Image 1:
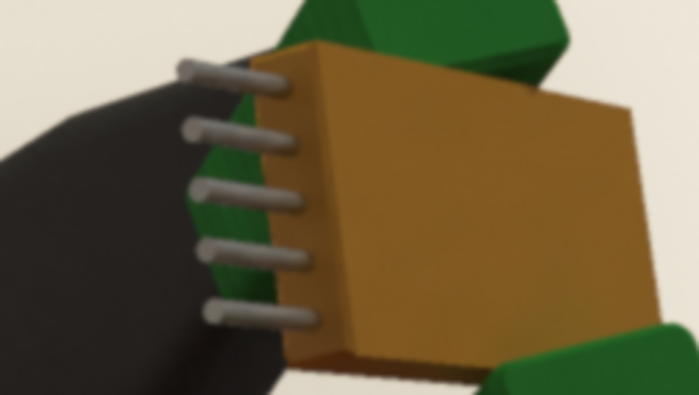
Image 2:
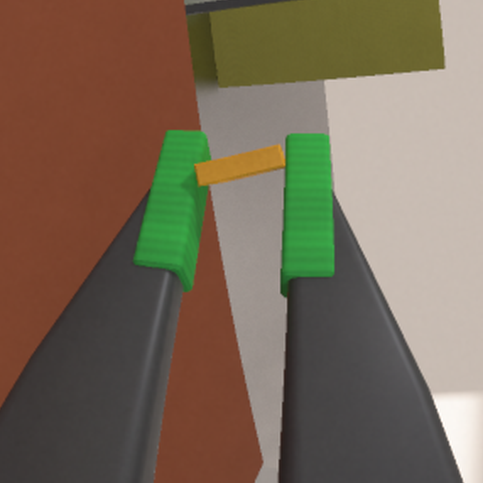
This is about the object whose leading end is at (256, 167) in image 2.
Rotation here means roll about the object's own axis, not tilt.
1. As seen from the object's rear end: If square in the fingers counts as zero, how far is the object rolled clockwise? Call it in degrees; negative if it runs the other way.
-15

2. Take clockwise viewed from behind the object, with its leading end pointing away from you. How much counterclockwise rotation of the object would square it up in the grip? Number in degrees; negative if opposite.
-15

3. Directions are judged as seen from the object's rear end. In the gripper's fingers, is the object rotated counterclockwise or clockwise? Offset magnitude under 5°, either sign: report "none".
Counterclockwise
